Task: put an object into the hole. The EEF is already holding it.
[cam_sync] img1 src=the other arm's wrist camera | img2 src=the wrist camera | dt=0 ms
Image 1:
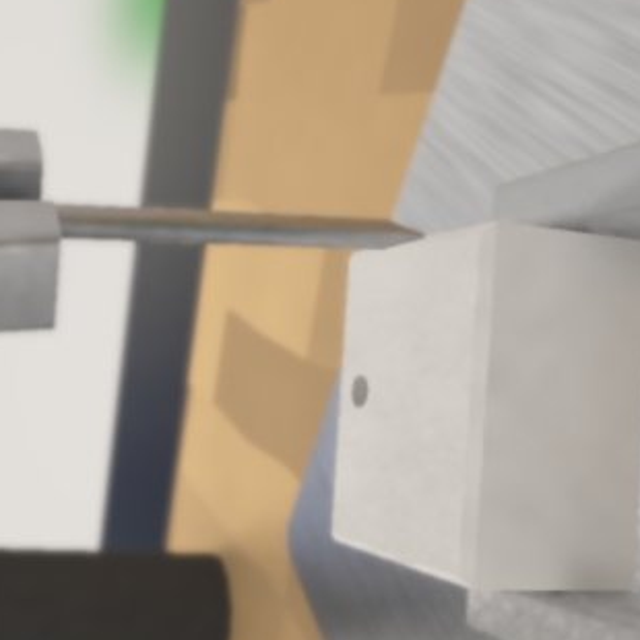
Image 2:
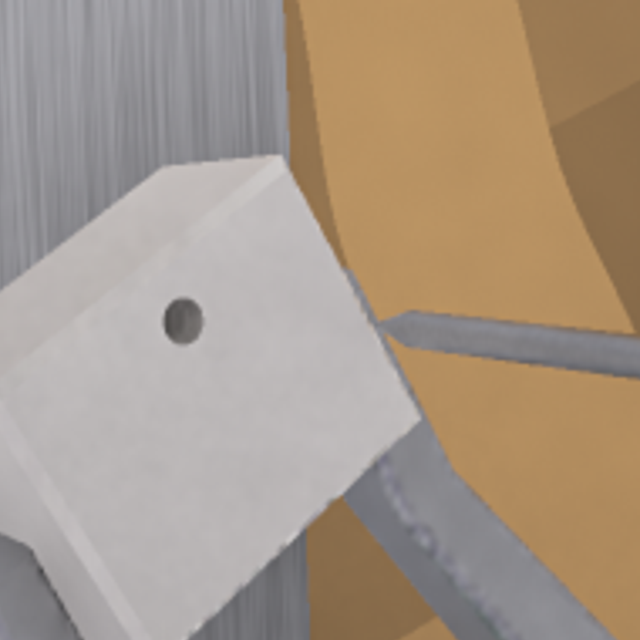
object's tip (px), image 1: (424, 235)
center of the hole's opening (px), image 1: (359, 391)
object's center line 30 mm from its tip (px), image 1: (139, 224)
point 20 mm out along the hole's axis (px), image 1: (190, 379)
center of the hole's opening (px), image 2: (183, 321)
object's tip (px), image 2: (377, 324)
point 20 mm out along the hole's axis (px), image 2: (342, 328)
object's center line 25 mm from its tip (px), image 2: (586, 350)
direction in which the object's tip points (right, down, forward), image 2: [-0.48, -0.07, 0.88]
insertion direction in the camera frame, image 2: [-0.53, -0.02, 0.85]
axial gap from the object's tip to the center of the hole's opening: 0 mm
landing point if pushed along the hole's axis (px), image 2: (376, 324)
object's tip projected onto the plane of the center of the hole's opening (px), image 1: (425, 236)
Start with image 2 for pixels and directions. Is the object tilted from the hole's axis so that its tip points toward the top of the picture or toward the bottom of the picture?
up
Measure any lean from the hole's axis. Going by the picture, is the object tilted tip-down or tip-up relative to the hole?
tip-up
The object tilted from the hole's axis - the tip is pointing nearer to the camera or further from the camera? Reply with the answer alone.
further
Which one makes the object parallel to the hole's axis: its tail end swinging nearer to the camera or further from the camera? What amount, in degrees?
further, 3°
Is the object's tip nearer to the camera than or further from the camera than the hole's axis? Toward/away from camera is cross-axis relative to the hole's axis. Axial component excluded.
further
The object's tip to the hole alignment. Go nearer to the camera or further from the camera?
nearer
